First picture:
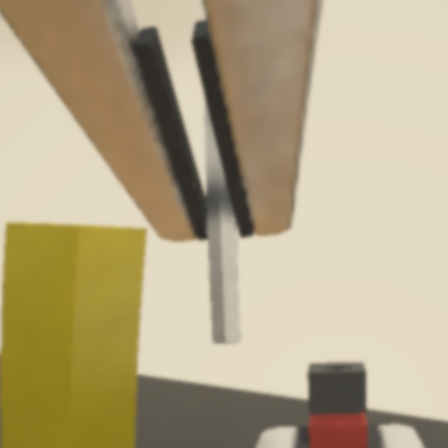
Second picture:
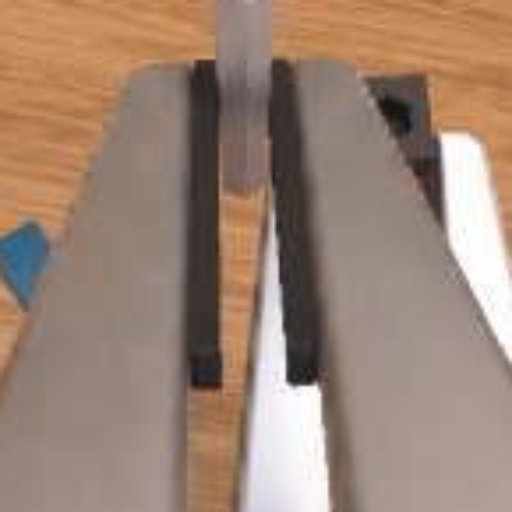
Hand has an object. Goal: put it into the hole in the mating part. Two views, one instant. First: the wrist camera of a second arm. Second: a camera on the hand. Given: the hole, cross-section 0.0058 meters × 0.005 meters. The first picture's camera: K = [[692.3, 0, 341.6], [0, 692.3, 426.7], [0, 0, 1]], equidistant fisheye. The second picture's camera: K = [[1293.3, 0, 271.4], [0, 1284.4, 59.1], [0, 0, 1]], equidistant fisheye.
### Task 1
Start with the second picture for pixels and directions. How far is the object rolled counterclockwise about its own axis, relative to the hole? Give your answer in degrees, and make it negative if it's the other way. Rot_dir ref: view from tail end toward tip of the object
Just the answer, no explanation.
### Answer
5
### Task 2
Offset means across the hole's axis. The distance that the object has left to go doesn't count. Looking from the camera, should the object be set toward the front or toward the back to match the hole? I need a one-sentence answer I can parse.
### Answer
It should be set toward the back.
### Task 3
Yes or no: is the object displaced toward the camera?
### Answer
Yes
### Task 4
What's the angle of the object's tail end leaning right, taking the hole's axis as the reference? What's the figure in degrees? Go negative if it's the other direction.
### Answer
0
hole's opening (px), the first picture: [336, 366]
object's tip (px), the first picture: [226, 342]
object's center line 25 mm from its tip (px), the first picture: [220, 189]
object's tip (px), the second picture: [242, 177]
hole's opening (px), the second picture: [389, 117]
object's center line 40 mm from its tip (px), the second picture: [243, 15]
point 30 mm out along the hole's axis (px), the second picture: [422, 1]
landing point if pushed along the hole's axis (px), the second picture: [241, 194]
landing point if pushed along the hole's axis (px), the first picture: [228, 378]
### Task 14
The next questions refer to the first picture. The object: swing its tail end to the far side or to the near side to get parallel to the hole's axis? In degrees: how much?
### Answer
0°
